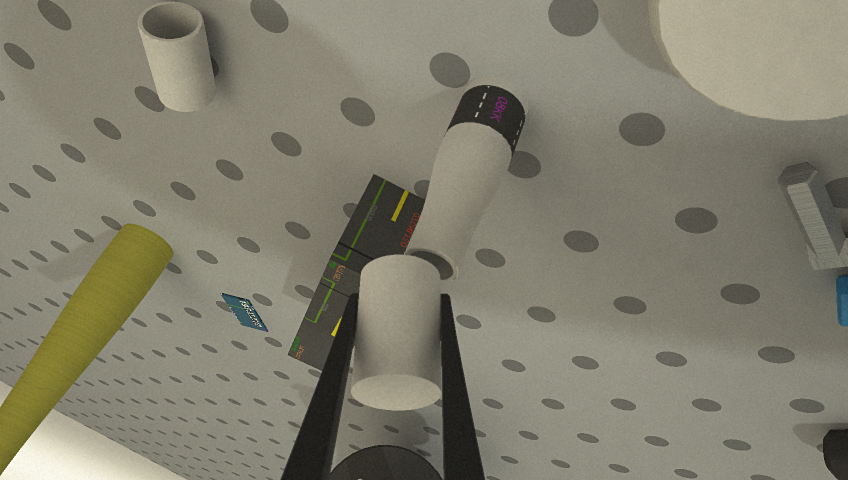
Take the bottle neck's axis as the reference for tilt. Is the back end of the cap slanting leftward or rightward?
It slants rightward.
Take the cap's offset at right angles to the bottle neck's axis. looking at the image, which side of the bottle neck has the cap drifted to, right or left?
left
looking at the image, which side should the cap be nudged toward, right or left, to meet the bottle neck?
right
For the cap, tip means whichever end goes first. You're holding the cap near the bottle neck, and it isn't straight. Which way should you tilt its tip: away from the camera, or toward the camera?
toward
